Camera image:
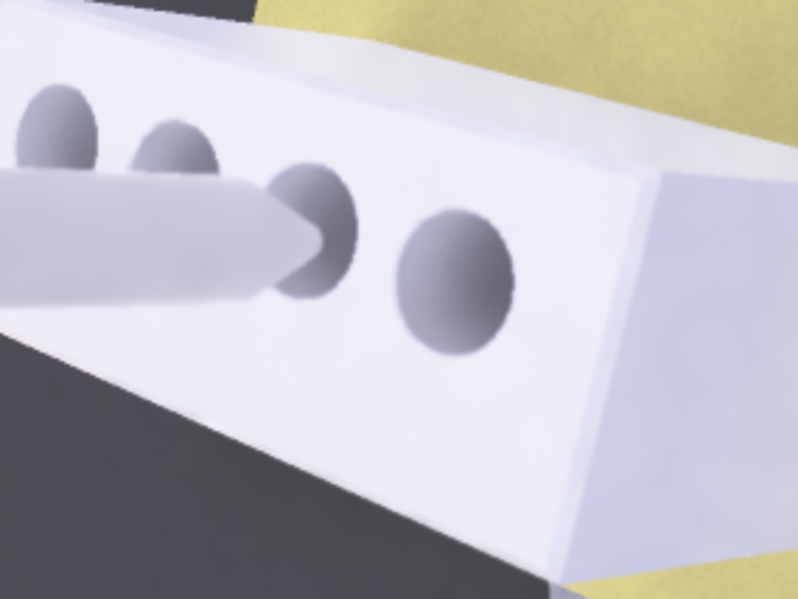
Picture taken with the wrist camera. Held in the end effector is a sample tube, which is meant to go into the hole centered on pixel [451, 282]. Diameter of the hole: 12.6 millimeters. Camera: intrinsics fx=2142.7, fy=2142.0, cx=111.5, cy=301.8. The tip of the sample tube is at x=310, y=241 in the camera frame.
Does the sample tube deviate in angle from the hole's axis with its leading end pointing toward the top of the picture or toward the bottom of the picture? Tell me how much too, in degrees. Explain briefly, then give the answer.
Leading end at x=310, y=241
20 mm back along its center line: x=104, y=239
If it were straight, that would be at x=109, y=234
The difference has a component of 5.1 px toward the bottom of the picture
At about 15.27 px/mm, that's 5.1 / 15.27 = 0.3 mm
Its tail end leans asin(0.3 / 20) = 1° that way, so its leading end points toward the top of the picture
Answer: 1 degree up
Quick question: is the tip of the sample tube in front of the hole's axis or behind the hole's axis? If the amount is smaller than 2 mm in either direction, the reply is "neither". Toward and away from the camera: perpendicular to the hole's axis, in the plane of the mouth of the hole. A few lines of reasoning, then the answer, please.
Leading end at x=310, y=241, hole at x=451, y=282
Gap along the axis ≈ 31.2 mm
Pushed straight in, it lands at x=559, y=250
Its miss has a component of 106.7 px toward the viewer
Scale that way ≈ 9.85 px/mm
Offset = 106.7 / 9.85 = 10.8 mm
Answer: In front
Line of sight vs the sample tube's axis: 42 degrees
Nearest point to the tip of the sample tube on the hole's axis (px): x=200, y=278
